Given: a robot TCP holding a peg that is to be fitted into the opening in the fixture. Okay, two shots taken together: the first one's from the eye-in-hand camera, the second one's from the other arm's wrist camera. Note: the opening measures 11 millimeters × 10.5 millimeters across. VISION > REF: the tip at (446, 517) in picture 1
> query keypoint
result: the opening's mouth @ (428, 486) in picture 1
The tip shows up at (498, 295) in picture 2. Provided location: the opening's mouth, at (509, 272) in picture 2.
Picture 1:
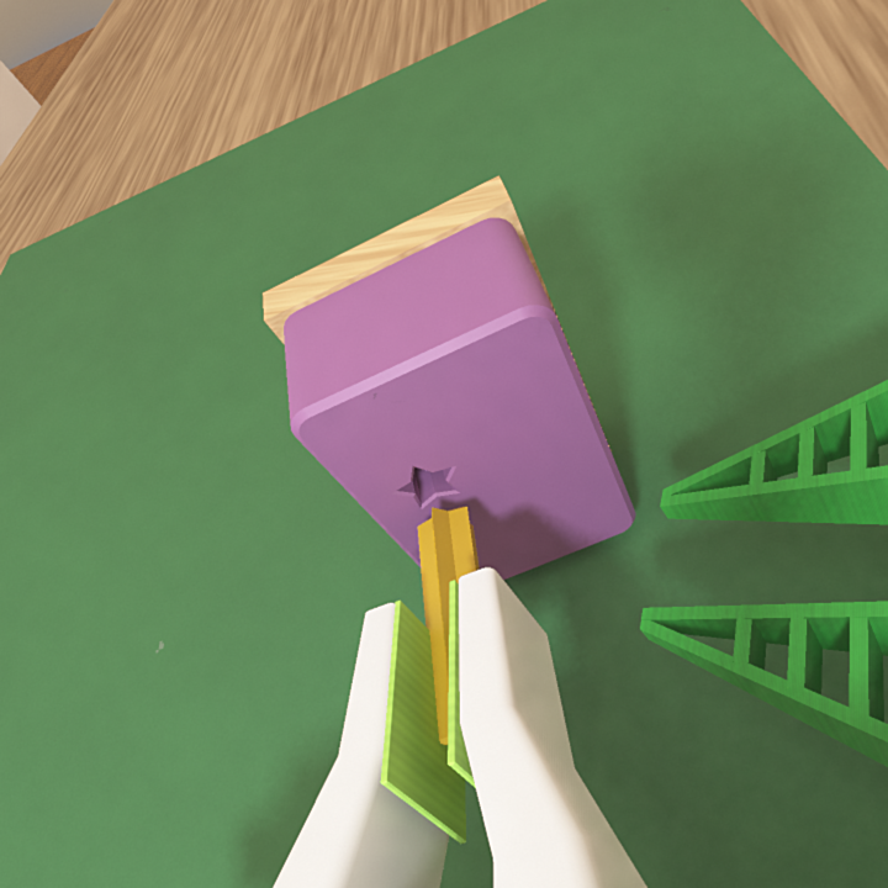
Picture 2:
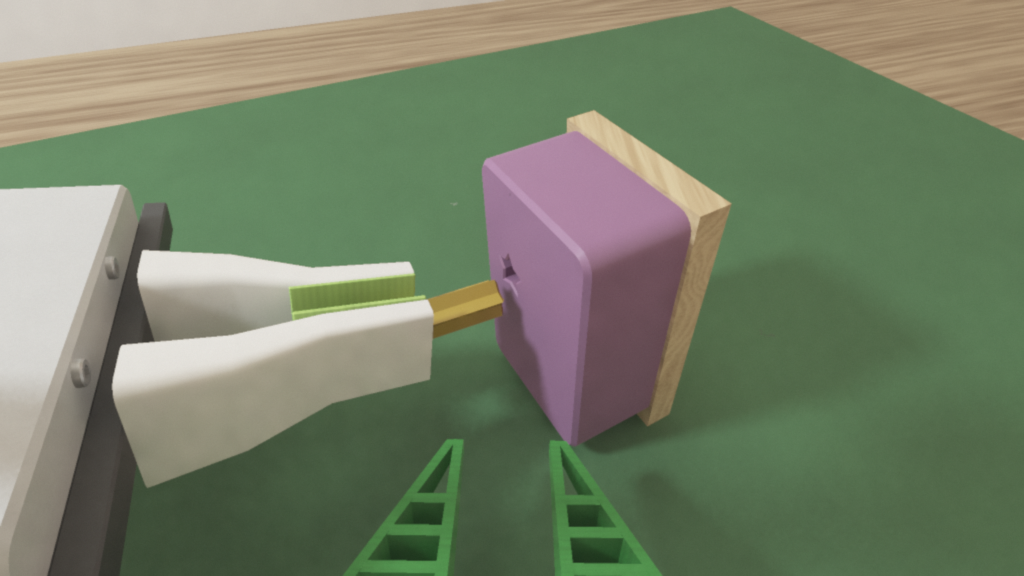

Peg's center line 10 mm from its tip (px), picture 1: (451, 566)
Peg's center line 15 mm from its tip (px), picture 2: (443, 312)
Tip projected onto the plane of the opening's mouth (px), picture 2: (510, 290)
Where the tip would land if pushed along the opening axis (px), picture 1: (442, 502)
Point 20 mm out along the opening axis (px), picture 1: (450, 582)
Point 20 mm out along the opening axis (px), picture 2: (436, 302)
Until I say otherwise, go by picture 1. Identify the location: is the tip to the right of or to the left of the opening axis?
Right
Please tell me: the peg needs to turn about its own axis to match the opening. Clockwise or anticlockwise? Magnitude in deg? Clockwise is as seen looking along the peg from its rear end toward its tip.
Clockwise, 6.6°
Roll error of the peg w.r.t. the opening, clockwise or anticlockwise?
Anticlockwise
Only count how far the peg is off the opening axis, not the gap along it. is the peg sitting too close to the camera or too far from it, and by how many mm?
too far from the camera, 6 mm
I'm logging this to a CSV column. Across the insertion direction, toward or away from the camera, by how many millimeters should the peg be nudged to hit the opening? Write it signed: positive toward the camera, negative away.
6
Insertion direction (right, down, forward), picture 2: [0.87, -0.36, 0.33]
